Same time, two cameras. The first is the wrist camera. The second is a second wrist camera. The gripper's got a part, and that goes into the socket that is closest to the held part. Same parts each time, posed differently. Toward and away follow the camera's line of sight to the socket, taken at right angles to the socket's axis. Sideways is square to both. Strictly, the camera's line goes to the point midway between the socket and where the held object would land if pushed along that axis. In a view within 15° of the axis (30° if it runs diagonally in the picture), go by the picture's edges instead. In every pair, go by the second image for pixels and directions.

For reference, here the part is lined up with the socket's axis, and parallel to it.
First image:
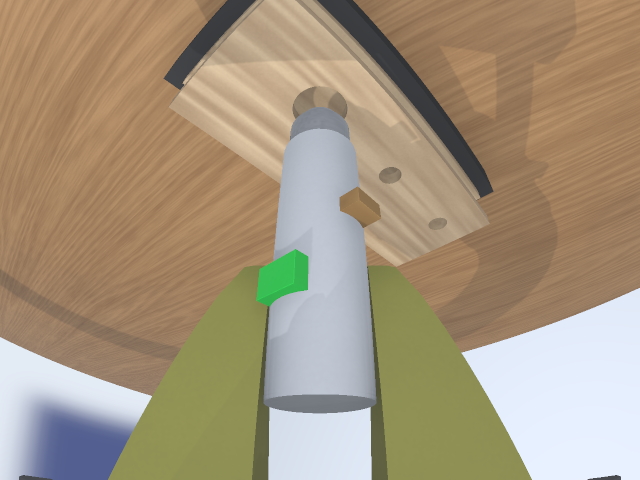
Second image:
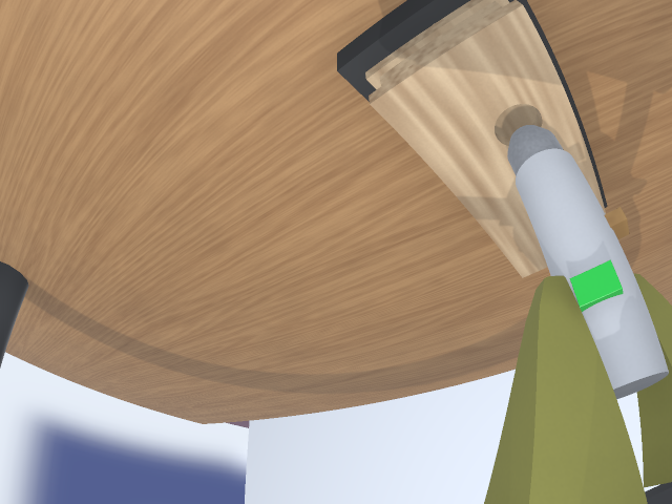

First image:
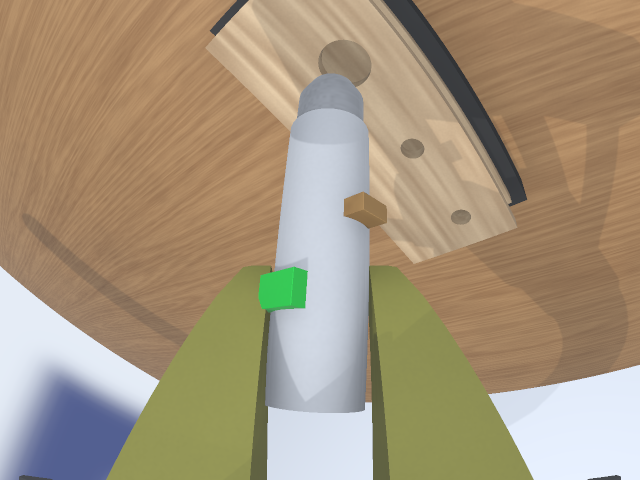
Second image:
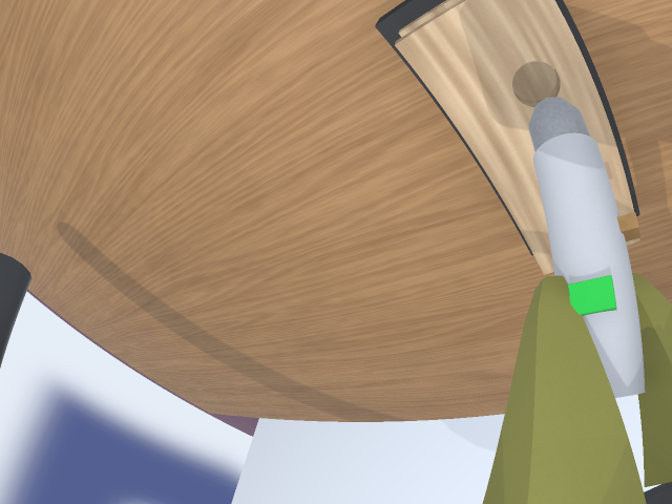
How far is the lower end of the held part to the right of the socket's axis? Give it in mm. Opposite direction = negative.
0.1

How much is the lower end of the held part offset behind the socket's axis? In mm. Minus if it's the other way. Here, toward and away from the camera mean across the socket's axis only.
-0.1
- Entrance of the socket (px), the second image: [536, 84]

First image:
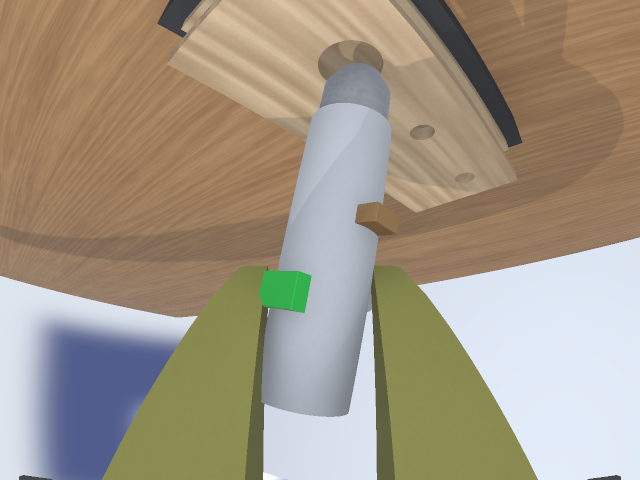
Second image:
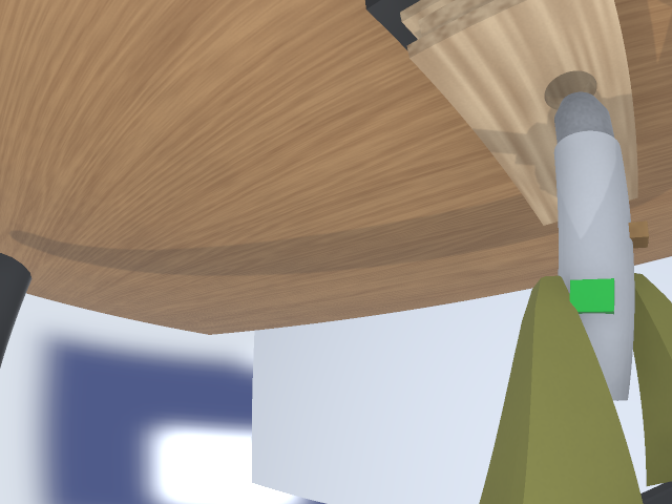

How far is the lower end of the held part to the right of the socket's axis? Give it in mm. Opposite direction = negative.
0.6

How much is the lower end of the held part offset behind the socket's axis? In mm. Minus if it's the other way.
2.2
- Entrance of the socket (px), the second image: [571, 91]

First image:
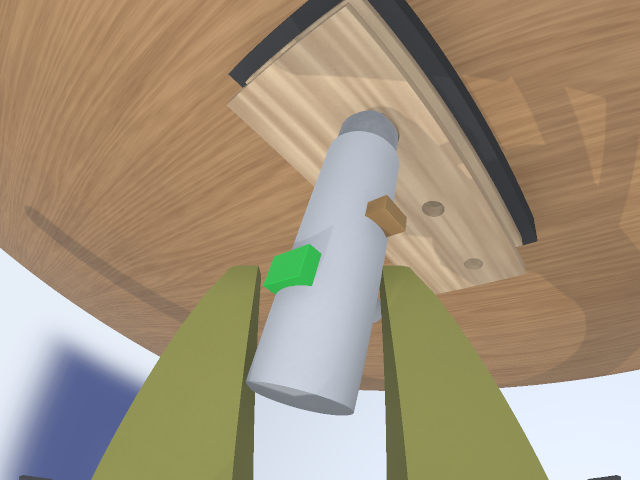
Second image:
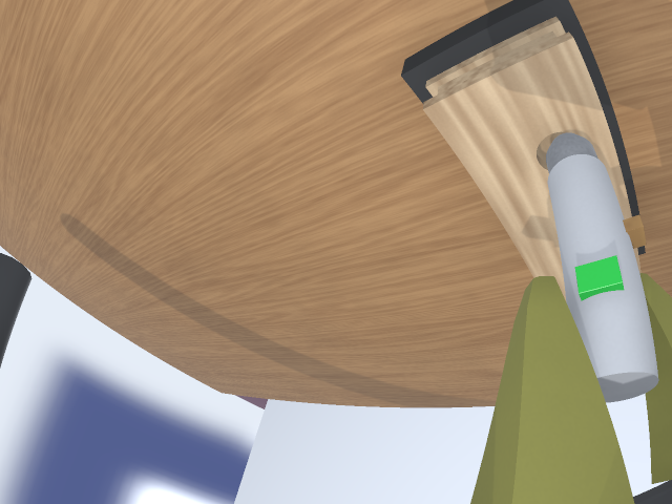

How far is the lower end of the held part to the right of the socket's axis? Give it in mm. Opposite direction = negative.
2.8

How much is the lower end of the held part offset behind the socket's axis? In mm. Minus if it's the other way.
-3.8
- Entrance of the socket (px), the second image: [560, 153]

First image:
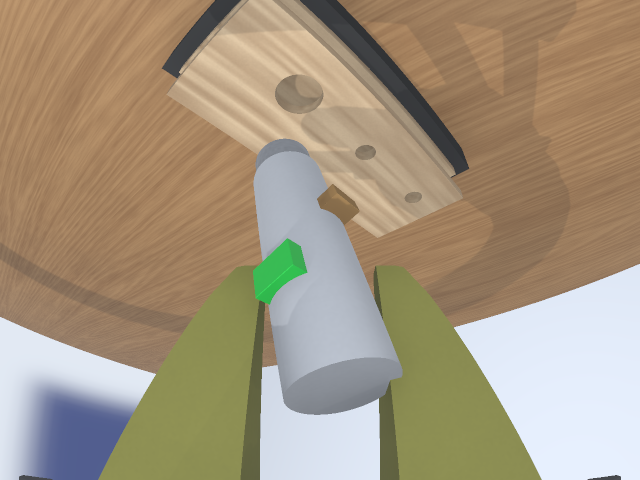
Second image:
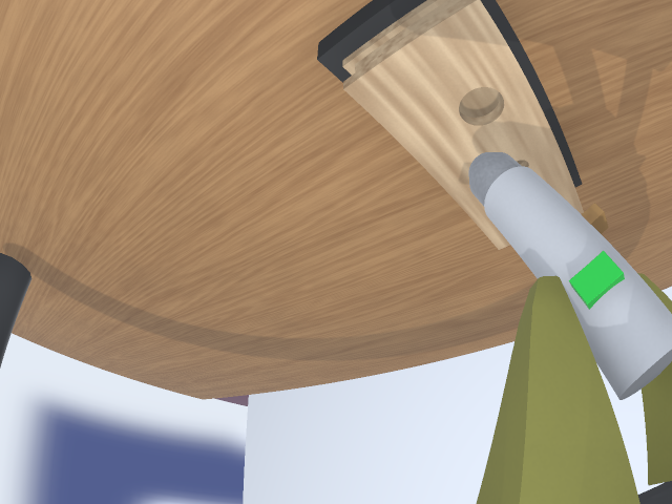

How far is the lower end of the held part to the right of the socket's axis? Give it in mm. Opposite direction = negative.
-6.7

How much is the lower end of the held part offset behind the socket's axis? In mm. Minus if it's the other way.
2.1
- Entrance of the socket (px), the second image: [481, 107]

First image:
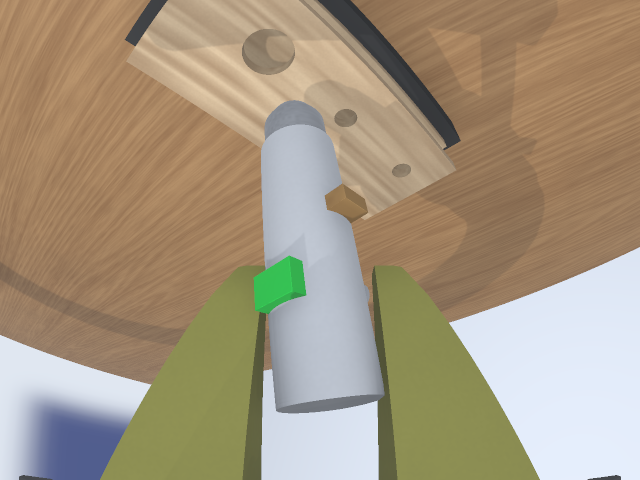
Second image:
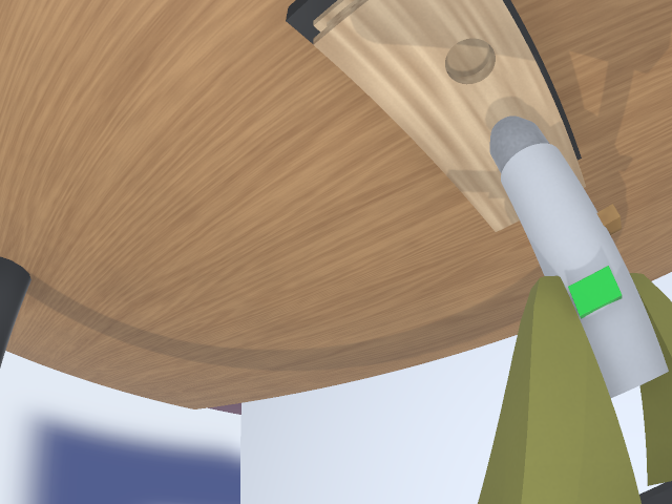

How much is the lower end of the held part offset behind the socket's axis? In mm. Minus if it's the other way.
12.1
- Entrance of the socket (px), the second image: [470, 62]
